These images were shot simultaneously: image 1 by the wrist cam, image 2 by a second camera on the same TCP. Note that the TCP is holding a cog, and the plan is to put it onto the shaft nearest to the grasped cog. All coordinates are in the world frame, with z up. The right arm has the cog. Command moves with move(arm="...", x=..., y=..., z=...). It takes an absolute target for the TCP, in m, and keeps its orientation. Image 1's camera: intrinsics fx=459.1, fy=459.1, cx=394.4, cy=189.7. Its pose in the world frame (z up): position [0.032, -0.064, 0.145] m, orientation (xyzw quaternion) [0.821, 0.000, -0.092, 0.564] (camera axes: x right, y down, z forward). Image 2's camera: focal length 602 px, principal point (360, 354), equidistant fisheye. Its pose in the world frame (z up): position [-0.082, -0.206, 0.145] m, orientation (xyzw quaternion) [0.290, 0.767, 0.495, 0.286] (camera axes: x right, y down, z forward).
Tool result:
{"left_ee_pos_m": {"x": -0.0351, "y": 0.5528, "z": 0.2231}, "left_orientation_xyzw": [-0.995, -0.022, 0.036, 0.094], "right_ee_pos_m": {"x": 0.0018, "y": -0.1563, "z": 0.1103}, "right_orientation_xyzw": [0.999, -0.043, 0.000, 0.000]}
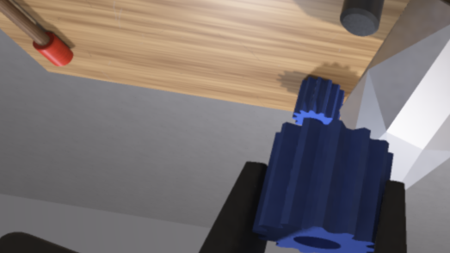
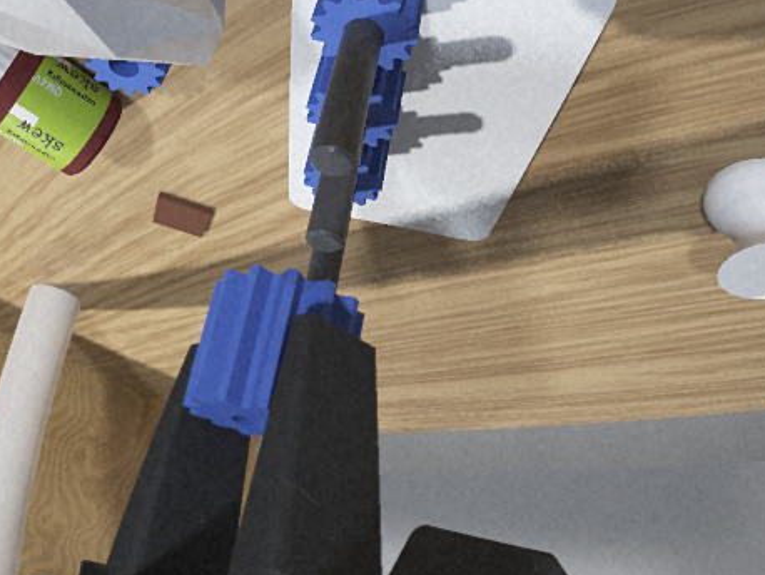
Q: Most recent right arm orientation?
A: [0.999, -0.043, 0.000, 0.000]
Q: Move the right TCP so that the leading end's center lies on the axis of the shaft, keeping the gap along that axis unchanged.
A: move(arm="right", x=0.0018, y=-0.1539, z=0.1103)
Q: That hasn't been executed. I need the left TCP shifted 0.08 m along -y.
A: move(arm="left", x=-0.0351, y=0.4728, z=0.2231)
